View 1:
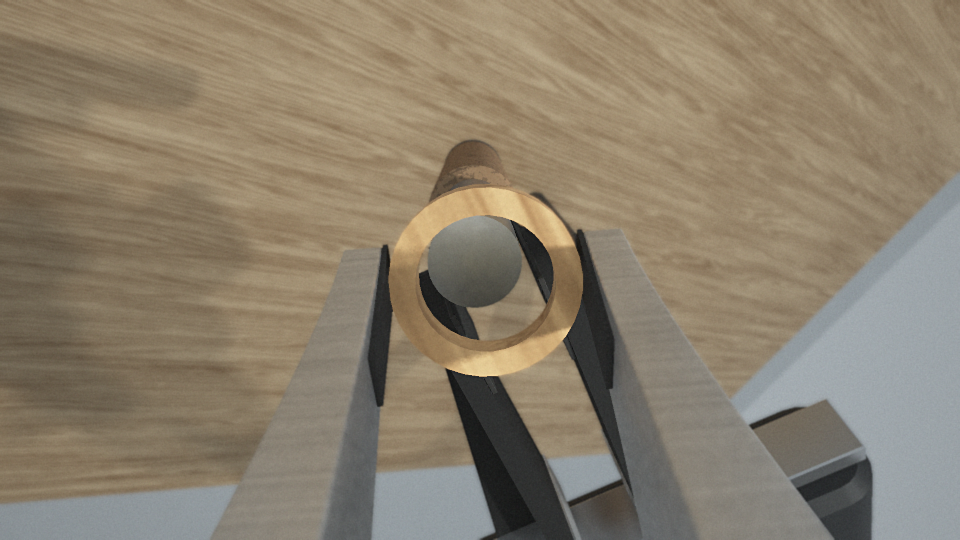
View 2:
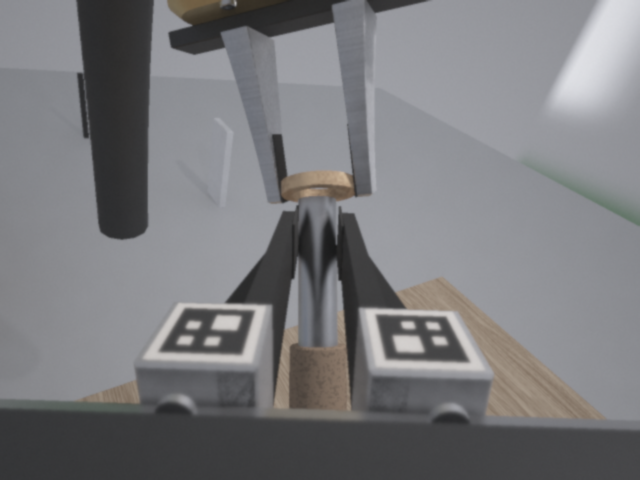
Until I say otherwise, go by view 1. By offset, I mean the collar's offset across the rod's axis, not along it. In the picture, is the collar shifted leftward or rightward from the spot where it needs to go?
It's shifted rightward.
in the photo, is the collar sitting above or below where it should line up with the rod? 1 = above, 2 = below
2
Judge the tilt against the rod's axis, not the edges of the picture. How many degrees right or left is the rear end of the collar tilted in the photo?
2° left.
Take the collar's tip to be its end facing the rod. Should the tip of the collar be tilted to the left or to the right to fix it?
The tip should be tilted to the left.
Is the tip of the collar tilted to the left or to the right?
The tip is tilted to the right.
